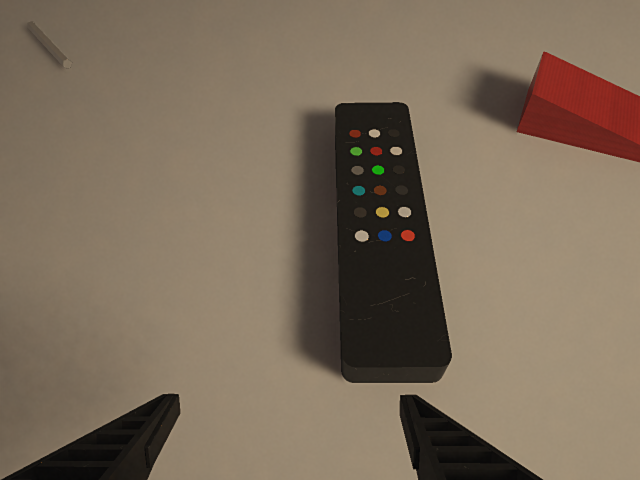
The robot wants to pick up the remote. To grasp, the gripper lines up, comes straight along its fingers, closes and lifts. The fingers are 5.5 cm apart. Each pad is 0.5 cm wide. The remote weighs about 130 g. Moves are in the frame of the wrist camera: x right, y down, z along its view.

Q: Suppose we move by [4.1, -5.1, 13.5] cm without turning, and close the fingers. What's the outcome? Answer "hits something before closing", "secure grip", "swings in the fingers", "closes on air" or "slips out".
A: secure grip

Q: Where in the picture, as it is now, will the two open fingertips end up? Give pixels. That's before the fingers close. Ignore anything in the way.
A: [331, 222] and [433, 221]

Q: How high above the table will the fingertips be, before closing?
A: 1.7 cm
